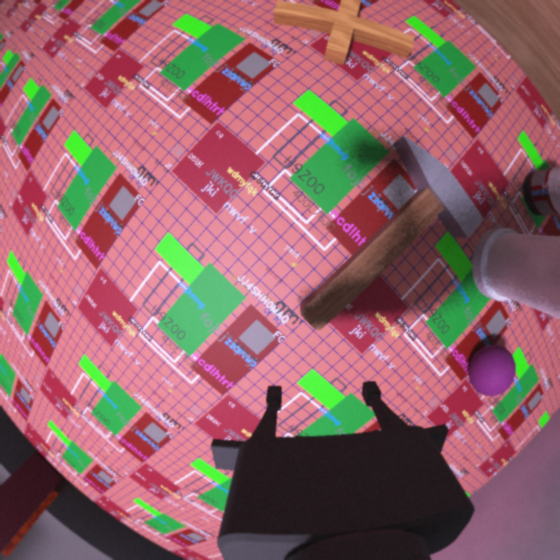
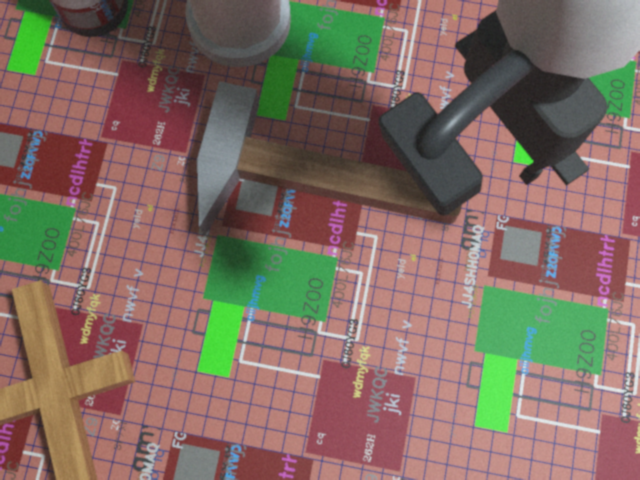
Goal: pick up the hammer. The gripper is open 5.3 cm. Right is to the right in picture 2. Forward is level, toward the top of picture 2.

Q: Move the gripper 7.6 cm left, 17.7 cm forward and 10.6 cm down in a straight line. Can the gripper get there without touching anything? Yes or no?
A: No
